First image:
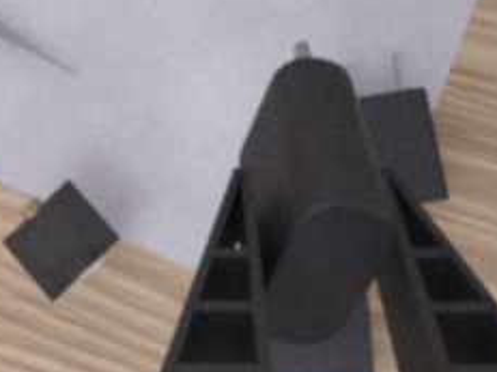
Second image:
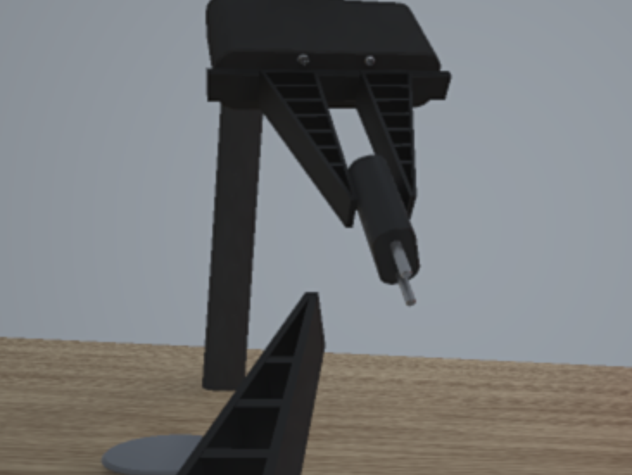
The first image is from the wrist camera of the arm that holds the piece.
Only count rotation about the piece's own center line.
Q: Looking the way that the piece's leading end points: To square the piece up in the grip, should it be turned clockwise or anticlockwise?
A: Anticlockwise

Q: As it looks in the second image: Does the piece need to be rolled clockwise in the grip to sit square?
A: Yes

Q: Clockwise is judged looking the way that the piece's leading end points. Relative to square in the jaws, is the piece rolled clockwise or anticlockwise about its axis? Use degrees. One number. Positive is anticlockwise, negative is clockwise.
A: -17

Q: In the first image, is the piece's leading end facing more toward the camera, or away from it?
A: Away

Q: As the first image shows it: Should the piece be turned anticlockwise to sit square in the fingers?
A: Yes
